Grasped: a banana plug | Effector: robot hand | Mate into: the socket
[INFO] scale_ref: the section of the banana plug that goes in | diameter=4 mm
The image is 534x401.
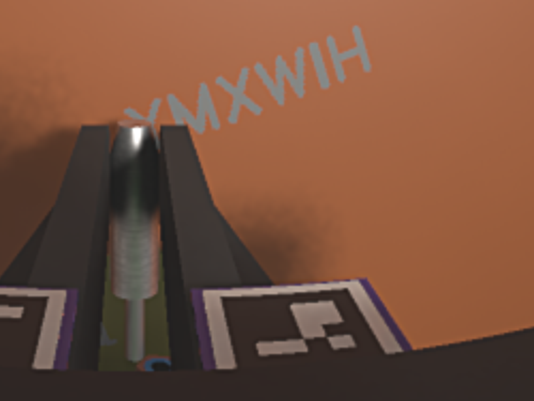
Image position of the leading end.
[134, 358]

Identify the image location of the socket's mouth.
[160, 367]

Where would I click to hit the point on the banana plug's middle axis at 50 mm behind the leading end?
[134, 142]

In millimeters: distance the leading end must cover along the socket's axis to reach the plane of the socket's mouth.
2.5 mm

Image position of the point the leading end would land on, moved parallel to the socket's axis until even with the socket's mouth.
[133, 367]

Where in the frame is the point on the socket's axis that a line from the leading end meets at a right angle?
[162, 358]

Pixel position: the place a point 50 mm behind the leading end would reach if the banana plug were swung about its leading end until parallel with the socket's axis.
[161, 143]

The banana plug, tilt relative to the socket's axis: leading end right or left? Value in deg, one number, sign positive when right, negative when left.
+6

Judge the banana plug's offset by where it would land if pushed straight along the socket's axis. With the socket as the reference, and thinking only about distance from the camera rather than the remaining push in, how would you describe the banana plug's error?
Closer to the camera than the target
